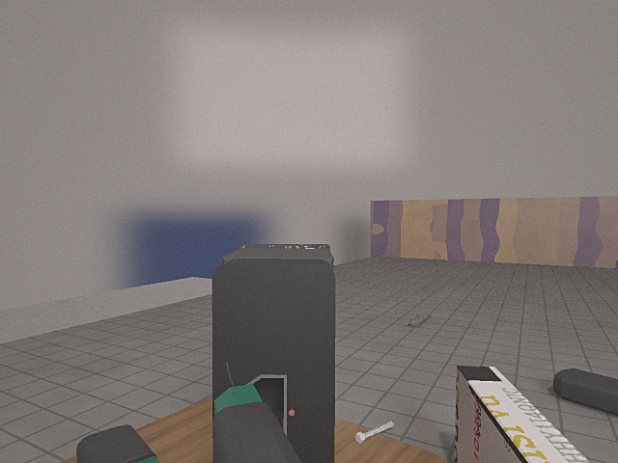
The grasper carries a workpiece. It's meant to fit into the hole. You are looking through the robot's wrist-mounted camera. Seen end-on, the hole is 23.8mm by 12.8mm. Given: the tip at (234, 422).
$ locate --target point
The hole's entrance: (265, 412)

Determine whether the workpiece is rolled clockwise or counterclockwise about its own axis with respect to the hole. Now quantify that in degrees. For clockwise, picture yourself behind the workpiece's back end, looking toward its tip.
1° counterclockwise
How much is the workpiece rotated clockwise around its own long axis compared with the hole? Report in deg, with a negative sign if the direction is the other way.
-1
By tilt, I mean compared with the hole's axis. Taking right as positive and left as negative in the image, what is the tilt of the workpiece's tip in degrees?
-19°
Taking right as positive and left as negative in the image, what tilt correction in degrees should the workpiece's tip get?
19°
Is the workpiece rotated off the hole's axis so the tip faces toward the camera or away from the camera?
away
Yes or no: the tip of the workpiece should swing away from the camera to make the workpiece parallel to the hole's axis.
no
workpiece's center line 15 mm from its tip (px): (242, 445)
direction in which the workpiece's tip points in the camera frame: [-0.33, -0.02, 0.94]
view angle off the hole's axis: 26°
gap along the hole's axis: 7 mm
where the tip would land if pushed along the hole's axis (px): (238, 411)
